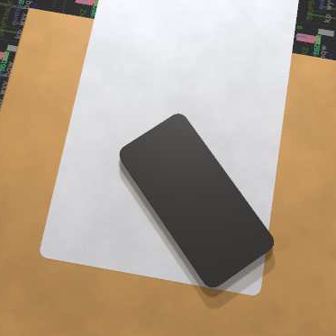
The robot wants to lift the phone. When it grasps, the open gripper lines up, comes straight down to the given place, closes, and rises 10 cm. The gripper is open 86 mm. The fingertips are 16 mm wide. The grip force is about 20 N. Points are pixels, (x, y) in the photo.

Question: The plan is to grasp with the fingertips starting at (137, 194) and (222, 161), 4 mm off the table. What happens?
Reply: It's held firmly, and lifts cleanly.
